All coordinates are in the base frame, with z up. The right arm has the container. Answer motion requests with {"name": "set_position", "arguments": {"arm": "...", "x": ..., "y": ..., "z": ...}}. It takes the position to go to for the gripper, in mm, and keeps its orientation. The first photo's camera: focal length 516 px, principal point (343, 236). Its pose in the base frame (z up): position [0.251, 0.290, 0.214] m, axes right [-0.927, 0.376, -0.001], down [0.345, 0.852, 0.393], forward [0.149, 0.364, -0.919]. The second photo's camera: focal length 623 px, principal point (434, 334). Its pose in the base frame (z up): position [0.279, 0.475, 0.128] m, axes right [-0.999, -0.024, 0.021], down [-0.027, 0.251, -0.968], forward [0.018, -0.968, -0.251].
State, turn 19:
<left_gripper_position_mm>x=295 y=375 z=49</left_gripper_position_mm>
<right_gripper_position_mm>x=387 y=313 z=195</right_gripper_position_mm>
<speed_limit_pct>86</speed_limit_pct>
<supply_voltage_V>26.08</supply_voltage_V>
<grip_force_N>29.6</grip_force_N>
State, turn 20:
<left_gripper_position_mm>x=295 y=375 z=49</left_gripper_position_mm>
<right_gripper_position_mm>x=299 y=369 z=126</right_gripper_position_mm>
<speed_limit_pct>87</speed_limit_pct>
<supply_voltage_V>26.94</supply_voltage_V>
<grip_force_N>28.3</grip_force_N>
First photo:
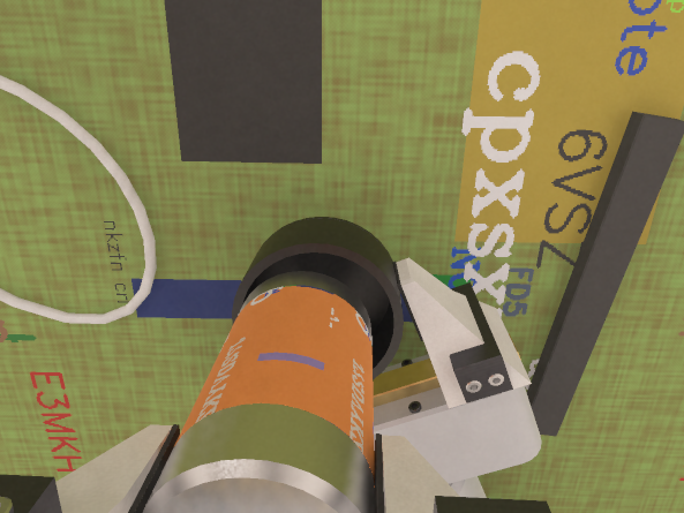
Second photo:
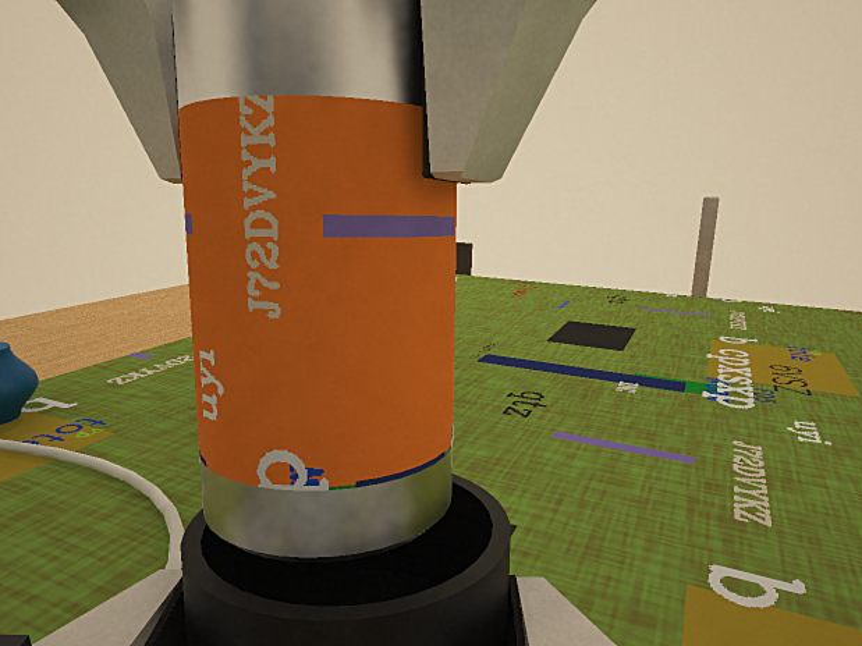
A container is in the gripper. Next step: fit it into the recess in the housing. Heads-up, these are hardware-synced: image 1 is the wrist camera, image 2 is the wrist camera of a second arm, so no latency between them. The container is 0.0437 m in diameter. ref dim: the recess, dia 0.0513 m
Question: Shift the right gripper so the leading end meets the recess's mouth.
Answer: {"name": "set_position", "arguments": {"arm": "right", "x": 295, "y": 370, "z": 123}}
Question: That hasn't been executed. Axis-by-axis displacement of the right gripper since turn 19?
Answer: x=-88 y=56 z=-69
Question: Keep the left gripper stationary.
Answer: {"name": "set_position", "arguments": {"arm": "left", "x": 295, "y": 375, "z": 49}}
